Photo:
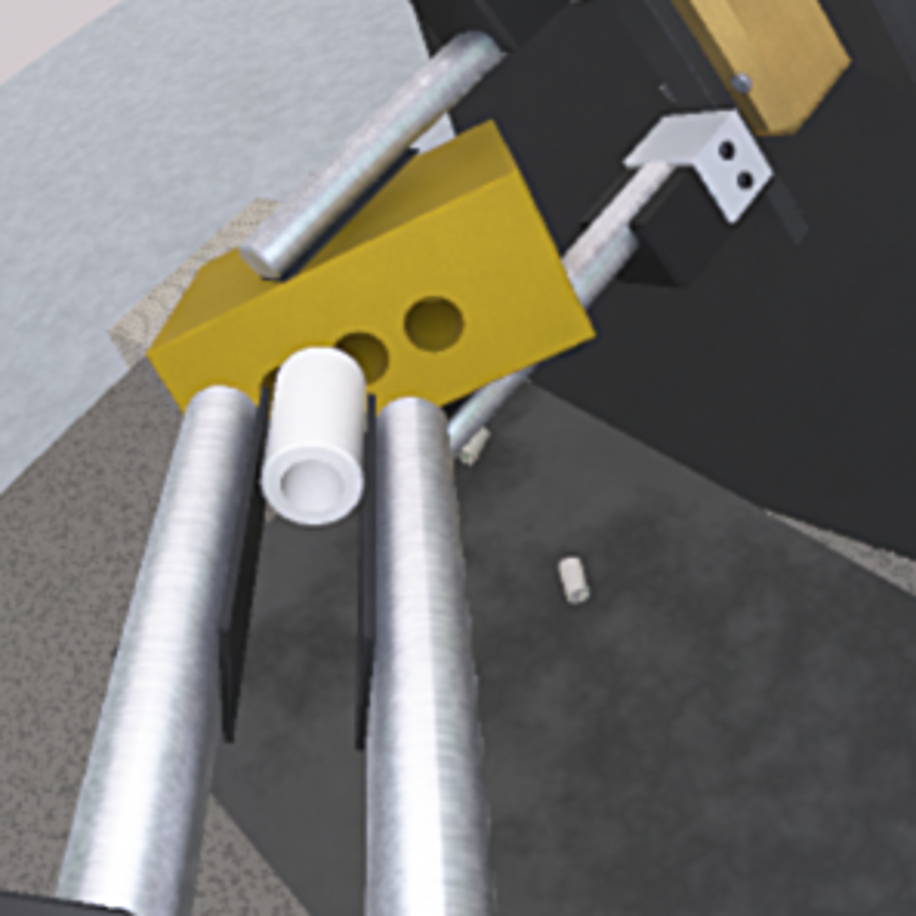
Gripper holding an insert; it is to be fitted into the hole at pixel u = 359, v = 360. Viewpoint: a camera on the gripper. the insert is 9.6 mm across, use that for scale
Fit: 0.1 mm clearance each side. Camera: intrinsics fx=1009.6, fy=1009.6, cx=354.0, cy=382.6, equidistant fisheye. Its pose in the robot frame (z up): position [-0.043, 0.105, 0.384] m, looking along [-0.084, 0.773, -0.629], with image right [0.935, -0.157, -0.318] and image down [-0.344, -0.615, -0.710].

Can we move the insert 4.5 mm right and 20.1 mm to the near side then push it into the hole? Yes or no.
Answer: No. That move goes the wrong way. Tilt the insert's back end 3 degrees left and 6 degrees to the near side, pivoting on its leading end. Shift the insert 4.5 mm right and 20.1 mm to the far side. Then guide it straight in.
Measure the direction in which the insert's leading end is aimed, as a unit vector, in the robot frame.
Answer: [0.12, 0.97, -0.19]
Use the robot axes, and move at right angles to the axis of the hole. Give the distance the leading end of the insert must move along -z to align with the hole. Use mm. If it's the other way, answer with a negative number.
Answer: 19.1
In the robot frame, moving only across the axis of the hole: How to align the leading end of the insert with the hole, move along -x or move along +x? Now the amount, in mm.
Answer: -x, 5.6 mm
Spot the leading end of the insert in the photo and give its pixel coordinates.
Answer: [320, 386]
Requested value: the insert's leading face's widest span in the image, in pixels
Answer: 89 px
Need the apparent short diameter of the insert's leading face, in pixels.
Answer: 76 px
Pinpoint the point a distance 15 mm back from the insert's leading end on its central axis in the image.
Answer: [313, 466]
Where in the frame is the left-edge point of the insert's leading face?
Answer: [276, 381]
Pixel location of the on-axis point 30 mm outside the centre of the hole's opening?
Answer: [350, 441]
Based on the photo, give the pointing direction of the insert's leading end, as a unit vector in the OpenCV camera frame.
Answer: [0.02, -0.50, 0.86]
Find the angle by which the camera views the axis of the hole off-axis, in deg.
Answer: 23 degrees
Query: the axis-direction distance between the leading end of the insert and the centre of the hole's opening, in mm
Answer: 57.2 mm
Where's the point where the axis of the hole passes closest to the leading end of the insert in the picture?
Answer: [337, 546]
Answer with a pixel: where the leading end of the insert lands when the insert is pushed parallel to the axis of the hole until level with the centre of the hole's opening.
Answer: [349, 242]
